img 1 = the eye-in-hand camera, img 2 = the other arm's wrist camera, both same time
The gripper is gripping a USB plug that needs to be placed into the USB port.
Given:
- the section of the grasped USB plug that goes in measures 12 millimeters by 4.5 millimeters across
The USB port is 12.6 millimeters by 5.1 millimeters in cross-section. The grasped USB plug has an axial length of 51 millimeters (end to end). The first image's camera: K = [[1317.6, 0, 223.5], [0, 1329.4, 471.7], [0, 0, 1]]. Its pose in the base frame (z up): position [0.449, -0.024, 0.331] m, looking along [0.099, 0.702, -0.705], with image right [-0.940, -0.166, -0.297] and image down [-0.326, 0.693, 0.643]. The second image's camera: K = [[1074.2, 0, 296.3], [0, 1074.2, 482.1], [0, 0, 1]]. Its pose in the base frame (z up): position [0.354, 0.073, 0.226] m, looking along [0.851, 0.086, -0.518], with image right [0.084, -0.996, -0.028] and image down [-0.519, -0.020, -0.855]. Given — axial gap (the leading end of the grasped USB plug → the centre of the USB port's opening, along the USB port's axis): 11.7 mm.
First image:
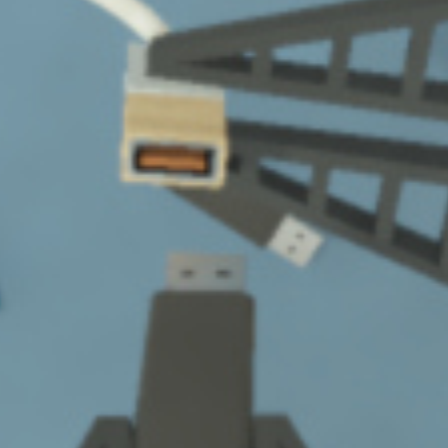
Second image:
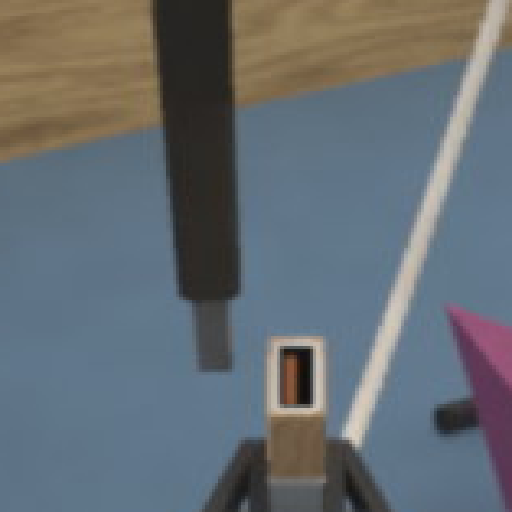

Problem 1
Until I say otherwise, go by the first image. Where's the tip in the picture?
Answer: (207, 265)

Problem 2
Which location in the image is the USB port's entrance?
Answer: (173, 160)

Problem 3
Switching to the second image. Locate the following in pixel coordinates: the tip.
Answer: (213, 343)

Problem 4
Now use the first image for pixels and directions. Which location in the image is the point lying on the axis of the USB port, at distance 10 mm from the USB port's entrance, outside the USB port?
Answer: (173, 194)

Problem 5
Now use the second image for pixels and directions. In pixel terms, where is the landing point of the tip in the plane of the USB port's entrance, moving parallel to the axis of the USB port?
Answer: (218, 405)

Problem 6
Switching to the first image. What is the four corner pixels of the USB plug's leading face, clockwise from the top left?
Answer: (167, 251), (246, 253), (245, 278), (168, 276)

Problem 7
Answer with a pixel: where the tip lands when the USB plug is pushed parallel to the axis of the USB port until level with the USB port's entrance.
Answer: (205, 223)

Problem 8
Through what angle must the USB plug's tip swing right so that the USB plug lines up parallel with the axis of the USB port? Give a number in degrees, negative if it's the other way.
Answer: -4

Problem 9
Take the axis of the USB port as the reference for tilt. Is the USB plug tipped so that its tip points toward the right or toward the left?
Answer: Its tip points toward the right.

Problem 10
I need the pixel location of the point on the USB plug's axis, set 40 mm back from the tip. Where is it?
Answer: (192, 435)

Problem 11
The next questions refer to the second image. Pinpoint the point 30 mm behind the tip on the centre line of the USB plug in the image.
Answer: (199, 129)

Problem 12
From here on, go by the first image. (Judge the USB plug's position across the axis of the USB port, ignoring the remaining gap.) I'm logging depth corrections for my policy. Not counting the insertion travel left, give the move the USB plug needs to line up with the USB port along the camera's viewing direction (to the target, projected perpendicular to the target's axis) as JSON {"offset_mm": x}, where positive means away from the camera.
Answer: {"offset_mm": -11}

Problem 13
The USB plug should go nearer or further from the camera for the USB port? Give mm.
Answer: Nearer, 11 mm.

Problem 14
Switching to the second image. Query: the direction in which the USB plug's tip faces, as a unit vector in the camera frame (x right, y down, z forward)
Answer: [0.00, 0.69, 0.72]

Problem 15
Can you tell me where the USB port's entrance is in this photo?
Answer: (296, 375)

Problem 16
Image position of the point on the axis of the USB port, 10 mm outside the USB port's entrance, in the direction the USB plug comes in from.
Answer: (296, 322)

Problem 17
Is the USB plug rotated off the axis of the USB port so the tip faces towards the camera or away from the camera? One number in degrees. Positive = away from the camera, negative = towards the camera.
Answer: -4
